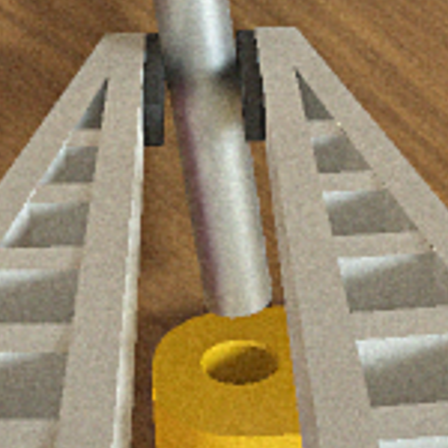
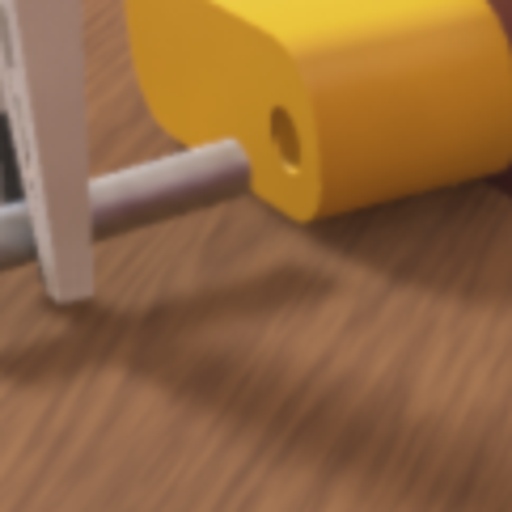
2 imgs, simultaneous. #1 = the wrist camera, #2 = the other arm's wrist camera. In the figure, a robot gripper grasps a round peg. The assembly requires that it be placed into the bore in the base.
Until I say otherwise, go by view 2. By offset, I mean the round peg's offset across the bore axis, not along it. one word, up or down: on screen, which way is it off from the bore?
down

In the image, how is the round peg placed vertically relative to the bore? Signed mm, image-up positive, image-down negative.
-2.1 mm

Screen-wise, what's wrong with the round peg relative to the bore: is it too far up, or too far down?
It's too far down on the screen.

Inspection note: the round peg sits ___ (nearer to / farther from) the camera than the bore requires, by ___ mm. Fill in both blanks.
Farther from, 0.9 mm

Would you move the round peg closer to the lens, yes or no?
Yes

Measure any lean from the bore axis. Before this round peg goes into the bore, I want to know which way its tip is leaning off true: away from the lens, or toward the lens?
Away from the lens

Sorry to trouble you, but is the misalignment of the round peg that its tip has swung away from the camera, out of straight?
Yes

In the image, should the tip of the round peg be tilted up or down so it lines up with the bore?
down

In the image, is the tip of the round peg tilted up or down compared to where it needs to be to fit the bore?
up
